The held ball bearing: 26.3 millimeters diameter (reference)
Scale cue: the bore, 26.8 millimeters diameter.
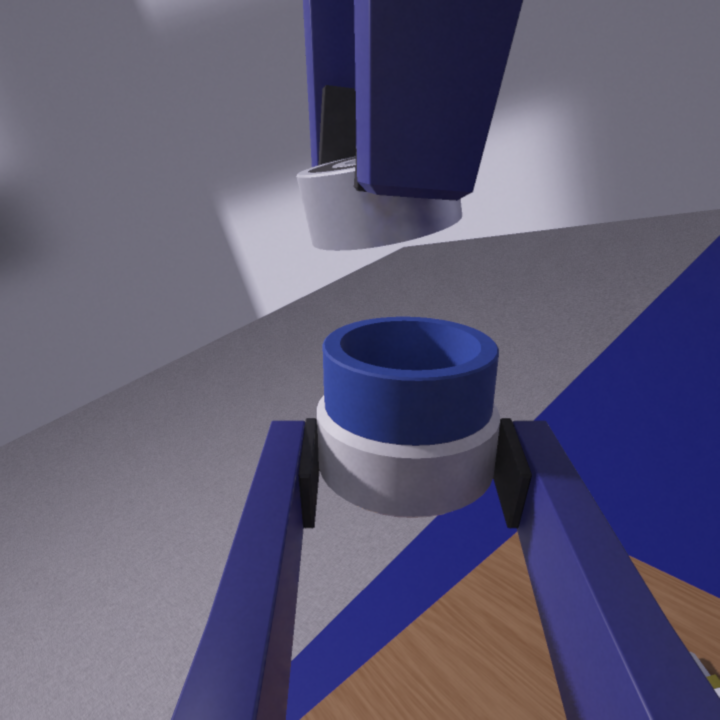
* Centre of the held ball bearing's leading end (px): (386, 228)
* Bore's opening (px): (409, 342)
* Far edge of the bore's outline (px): (409, 320)
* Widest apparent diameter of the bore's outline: 141 px
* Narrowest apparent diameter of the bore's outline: 49 px
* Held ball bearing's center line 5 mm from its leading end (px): (381, 198)
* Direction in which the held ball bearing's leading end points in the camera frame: [0.19, 0.89, 0.42]
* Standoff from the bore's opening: 21.6 mm
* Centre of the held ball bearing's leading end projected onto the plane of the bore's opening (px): (383, 344)
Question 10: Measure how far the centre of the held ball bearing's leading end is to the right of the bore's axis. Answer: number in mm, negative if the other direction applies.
-4.9
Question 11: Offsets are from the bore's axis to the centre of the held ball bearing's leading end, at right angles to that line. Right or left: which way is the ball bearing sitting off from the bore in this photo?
left
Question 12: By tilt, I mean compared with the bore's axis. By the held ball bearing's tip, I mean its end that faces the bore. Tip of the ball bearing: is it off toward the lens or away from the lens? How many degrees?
Away from the lens, 3°
